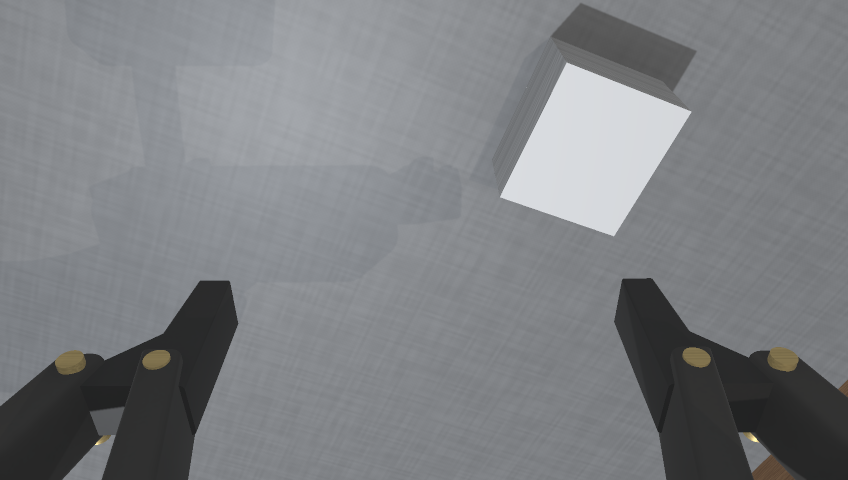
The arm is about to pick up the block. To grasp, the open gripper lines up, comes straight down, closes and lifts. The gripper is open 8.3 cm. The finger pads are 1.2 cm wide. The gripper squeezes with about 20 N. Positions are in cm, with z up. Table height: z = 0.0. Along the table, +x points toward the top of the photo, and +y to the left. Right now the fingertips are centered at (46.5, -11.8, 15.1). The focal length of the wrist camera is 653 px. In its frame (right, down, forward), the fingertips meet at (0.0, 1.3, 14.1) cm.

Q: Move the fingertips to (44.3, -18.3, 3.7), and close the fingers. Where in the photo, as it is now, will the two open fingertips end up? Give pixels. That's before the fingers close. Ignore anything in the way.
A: (485, 168) and (702, 166)

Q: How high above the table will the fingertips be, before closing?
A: 3.7 cm

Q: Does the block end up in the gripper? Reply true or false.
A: false

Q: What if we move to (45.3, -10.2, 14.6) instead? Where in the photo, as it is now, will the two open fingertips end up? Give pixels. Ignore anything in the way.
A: (176, 331) and (533, 329)

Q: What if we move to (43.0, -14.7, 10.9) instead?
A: (382, 313) and (659, 312)

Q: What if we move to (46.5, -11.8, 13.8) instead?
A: (248, 268) and (603, 266)

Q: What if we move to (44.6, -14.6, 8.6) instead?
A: (382, 227) and (644, 226)
